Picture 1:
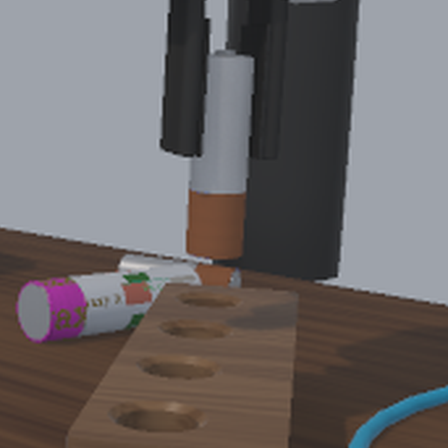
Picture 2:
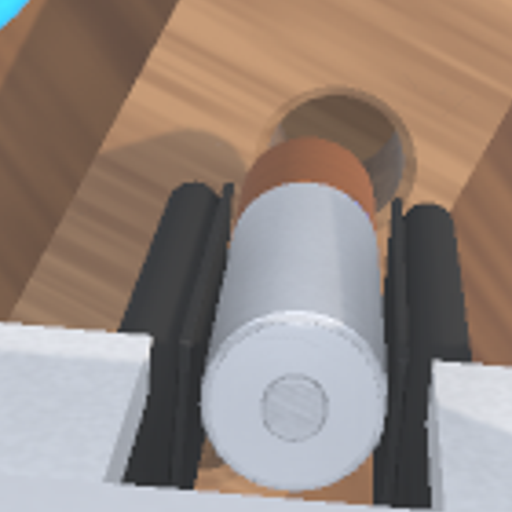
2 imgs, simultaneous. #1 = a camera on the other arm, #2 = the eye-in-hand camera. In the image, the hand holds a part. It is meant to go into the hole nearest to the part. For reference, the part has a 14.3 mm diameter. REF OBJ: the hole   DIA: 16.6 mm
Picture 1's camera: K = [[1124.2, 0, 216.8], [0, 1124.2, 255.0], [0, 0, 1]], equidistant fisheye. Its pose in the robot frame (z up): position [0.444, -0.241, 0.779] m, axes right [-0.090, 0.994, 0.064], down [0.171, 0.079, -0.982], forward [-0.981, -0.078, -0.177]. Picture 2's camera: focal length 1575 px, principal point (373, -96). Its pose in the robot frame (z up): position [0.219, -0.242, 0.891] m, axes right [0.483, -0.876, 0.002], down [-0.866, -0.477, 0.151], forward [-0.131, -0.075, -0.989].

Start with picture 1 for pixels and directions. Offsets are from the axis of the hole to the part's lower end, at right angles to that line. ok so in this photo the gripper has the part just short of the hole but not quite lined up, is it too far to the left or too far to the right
too far to the right
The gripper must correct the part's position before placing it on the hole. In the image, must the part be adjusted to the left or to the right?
To the left
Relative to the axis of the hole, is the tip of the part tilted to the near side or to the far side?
Far side
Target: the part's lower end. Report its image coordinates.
(213, 254)
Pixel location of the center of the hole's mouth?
(195, 329)
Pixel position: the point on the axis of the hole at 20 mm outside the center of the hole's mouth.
(200, 252)
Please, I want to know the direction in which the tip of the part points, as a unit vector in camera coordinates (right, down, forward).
[-0.06, 0.98, 0.21]
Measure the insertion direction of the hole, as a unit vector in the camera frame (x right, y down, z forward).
[-0.06, 0.98, 0.18]
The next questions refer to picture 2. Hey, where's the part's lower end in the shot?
(307, 201)
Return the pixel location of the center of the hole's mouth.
(335, 165)
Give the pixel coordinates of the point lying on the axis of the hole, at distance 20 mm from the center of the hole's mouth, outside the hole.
(331, 223)
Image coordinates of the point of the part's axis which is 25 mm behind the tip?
(302, 285)
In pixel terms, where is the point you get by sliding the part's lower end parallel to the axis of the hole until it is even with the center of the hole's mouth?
(313, 144)
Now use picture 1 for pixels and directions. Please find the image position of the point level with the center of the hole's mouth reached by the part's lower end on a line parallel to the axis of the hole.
(208, 331)
